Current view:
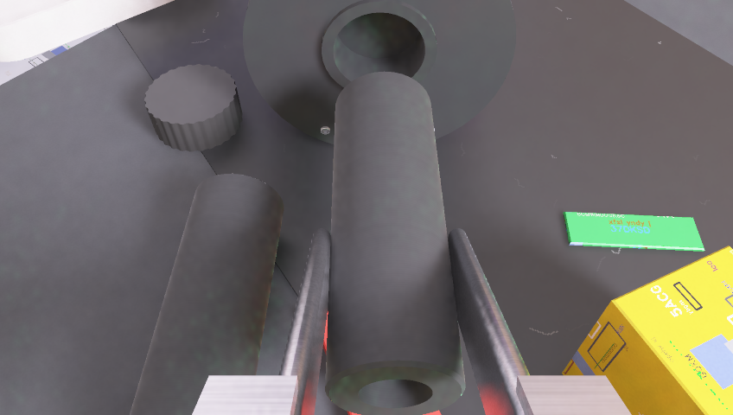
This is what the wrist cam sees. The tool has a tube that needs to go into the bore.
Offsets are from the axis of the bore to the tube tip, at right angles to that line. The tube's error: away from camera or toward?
Away from the camera.
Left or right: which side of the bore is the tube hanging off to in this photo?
right
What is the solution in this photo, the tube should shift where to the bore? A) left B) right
A
